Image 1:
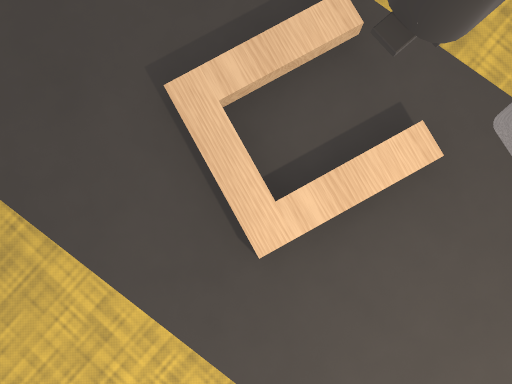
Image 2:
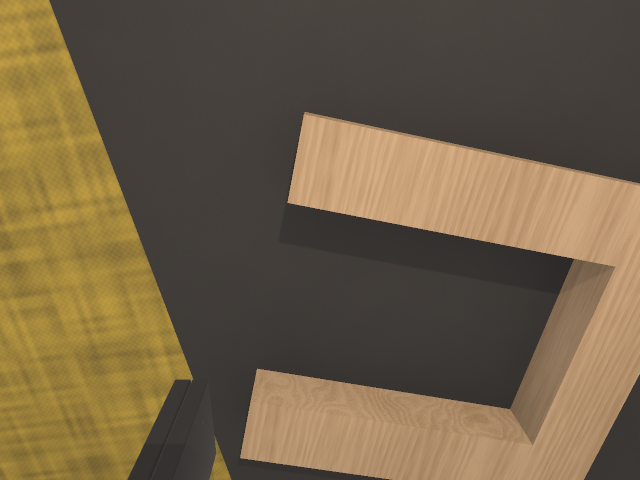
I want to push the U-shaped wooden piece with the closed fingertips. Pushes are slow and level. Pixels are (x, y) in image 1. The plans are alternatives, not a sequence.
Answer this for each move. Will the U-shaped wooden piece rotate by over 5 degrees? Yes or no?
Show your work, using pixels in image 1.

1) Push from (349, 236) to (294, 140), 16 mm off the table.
Center of mass: (285, 132)
Looking along the push, its line passes 2 mm right of the center of mass.
That leaves almost no lever to turn it.
Answer: No

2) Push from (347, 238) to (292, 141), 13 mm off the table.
Center of mass: (285, 132)
The line of the push goes through the center of mass.
That leaves almost no lever to turn it.
Answer: No

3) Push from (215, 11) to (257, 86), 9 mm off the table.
Center of mass: (285, 132)
Looking along the push, its line passes 1 mm right of the center of mass.
That leaves almost no lever to turn it.
Answer: No
